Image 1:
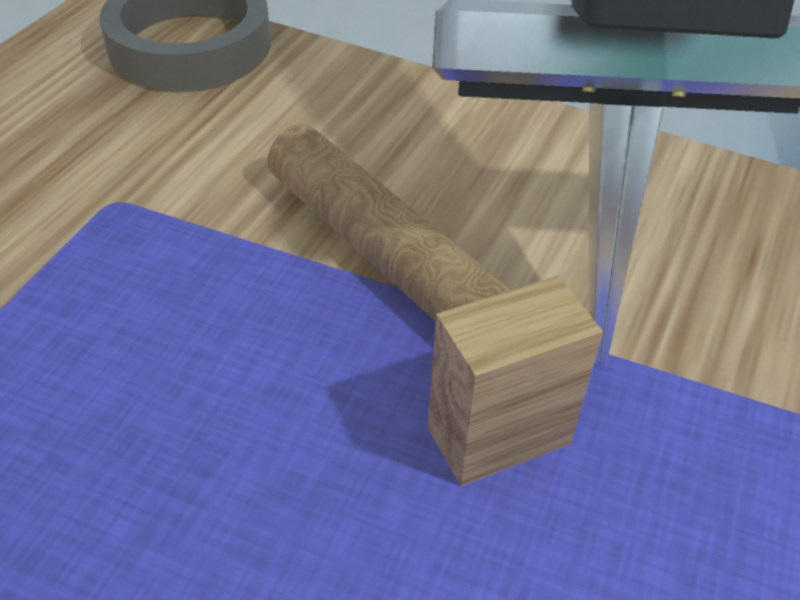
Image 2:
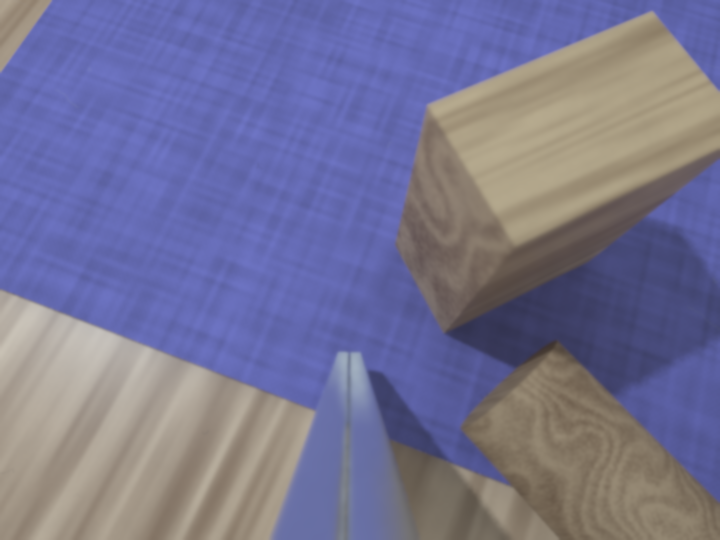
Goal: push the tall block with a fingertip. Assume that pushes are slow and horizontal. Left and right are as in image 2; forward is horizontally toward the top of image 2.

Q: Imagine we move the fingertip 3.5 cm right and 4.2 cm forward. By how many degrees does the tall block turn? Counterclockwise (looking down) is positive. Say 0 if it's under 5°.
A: -17

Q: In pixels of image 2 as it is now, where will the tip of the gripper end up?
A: (470, 224)

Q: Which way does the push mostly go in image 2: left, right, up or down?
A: up

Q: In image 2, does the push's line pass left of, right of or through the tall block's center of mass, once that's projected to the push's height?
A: Left of it

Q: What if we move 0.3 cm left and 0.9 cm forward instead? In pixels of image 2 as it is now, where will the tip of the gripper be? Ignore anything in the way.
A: (339, 335)

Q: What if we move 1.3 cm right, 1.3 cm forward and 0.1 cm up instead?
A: (398, 322)

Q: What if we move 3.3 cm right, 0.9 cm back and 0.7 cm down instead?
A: (469, 409)

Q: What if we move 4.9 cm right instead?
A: (534, 371)

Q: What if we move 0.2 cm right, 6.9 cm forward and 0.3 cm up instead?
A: (357, 134)

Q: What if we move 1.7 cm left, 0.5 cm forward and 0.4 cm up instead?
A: (282, 347)
